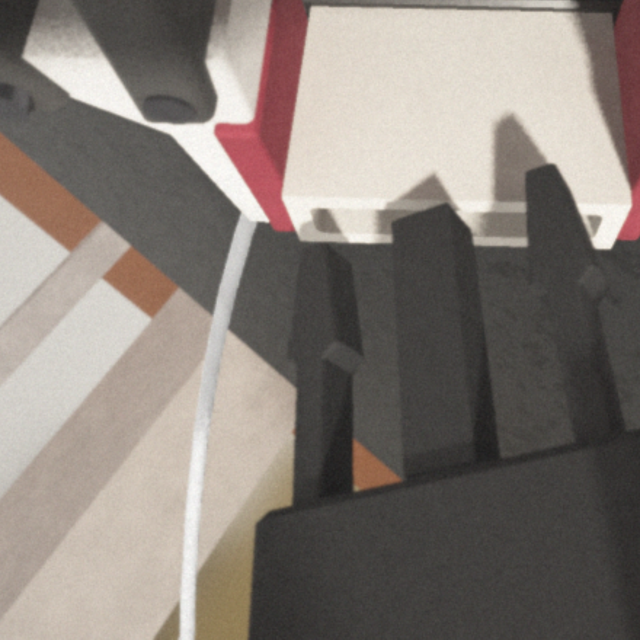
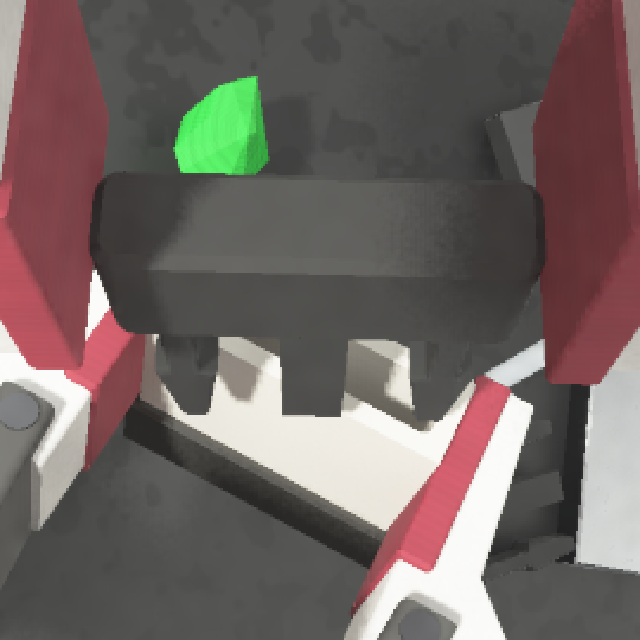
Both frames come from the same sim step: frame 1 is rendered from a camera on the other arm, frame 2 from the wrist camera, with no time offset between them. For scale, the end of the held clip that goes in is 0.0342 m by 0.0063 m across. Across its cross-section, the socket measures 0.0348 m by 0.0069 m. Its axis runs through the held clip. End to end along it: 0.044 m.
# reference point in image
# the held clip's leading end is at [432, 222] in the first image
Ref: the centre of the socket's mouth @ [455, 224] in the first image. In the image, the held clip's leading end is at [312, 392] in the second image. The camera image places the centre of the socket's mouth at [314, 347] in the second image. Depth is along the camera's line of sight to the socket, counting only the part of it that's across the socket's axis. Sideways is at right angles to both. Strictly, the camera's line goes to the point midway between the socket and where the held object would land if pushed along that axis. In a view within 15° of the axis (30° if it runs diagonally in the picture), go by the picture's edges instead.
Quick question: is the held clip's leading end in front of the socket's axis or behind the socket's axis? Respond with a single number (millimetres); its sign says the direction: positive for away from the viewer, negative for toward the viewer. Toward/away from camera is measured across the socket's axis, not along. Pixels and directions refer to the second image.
-7.3
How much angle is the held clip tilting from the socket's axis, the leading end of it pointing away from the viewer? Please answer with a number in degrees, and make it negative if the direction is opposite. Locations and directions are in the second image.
7
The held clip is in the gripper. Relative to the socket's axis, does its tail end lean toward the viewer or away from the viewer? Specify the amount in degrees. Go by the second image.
toward, 7°
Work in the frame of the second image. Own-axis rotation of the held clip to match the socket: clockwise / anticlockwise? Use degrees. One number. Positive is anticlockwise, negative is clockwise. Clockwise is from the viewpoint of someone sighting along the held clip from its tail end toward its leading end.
-25
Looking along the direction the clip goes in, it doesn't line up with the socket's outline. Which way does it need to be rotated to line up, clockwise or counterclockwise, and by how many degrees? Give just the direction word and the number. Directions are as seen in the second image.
clockwise 25
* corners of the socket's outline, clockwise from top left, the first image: [307, 207], [604, 214], [594, 239], [317, 232]
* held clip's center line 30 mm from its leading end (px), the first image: [457, 508]
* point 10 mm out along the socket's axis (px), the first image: [453, 302]
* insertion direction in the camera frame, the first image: [0.03, -0.88, 0.47]
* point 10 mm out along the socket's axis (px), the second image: [328, 311]
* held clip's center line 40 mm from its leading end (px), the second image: [316, 240]
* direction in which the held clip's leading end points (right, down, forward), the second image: [0.01, 0.38, 0.93]
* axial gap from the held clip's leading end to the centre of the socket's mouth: 3.3 mm
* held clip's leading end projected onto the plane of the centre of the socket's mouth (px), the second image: [307, 402]
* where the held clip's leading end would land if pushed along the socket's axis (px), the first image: [433, 195]
